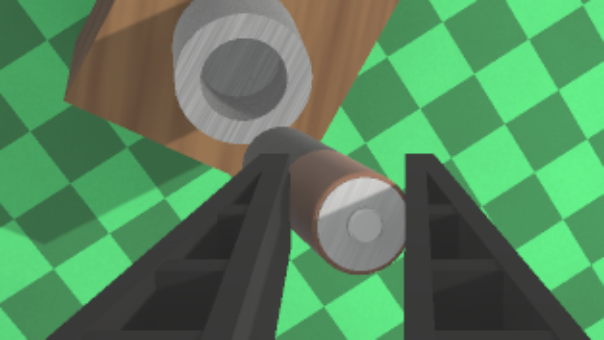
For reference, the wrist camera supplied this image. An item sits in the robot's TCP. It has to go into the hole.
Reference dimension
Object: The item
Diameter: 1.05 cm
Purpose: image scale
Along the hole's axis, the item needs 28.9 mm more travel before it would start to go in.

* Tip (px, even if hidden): [281, 165]
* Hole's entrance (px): [244, 79]
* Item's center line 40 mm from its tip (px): [353, 217]
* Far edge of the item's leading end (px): [291, 200]
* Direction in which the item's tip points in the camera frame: [-0.28, -0.05, 0.96]
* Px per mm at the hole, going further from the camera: 6.2
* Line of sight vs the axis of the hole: 18°
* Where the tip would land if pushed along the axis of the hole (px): [262, 98]
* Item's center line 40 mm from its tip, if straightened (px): [318, 303]
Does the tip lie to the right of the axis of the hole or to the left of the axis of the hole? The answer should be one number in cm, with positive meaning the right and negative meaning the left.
+0.21
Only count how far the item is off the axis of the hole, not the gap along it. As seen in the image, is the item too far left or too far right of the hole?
Too far right
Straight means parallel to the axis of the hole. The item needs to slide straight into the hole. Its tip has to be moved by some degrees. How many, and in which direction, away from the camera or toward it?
11 degrees, toward the camera.
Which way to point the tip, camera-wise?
Toward the camera.
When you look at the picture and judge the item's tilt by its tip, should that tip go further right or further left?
The tip should go further right.
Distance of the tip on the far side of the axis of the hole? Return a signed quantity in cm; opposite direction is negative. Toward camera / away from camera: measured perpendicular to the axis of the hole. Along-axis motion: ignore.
+0.37
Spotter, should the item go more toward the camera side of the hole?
Yes
